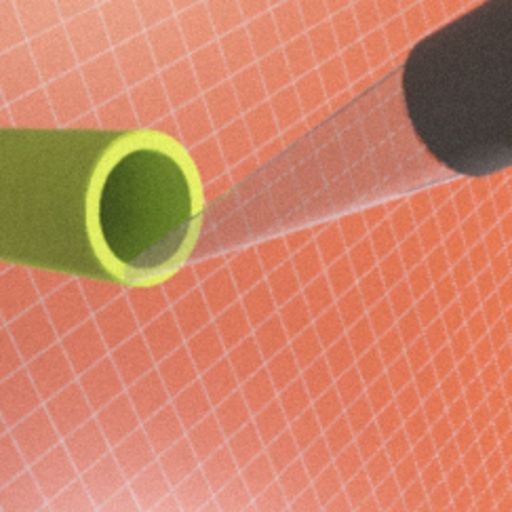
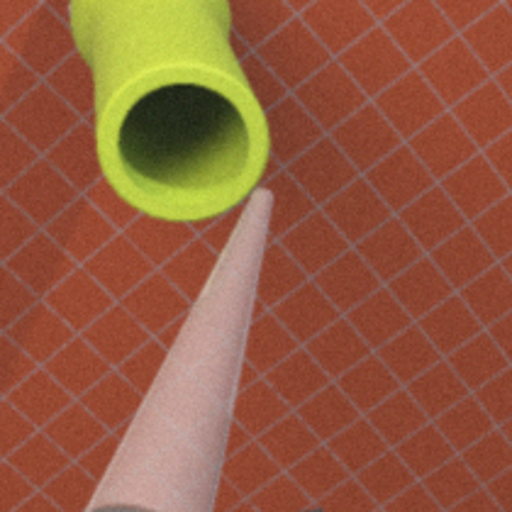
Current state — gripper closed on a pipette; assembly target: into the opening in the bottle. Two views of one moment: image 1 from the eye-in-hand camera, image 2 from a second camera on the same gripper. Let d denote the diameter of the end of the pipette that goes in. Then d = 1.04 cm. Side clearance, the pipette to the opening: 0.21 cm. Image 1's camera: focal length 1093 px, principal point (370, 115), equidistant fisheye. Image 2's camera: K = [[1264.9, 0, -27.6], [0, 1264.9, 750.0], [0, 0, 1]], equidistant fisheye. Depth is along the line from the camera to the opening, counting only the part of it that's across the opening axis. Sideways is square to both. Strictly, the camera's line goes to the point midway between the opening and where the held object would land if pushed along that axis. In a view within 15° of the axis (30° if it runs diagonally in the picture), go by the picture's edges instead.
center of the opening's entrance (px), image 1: (146, 208)
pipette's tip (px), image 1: (130, 273)
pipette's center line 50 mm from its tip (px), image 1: (425, 122)
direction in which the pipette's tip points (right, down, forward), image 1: [-0.63, 0.34, 0.70]
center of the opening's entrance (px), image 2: (183, 144)
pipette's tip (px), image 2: (263, 196)
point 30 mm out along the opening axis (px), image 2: (207, 240)
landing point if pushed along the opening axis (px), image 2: (257, 181)
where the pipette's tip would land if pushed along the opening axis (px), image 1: (104, 268)
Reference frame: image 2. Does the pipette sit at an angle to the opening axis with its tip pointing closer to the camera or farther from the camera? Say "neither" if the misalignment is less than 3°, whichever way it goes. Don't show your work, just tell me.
closer
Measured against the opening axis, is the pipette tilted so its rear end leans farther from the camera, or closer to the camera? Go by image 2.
farther
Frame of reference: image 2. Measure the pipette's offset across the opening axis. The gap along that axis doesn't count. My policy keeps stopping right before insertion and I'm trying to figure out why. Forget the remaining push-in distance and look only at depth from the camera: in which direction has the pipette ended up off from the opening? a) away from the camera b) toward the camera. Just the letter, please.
a
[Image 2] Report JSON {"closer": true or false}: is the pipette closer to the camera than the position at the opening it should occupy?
{"closer": false}
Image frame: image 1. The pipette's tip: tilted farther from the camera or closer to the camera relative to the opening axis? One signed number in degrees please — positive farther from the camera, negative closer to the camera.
12
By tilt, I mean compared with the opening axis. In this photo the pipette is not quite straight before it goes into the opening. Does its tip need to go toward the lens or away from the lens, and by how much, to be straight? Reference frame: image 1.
Toward the lens, 12°
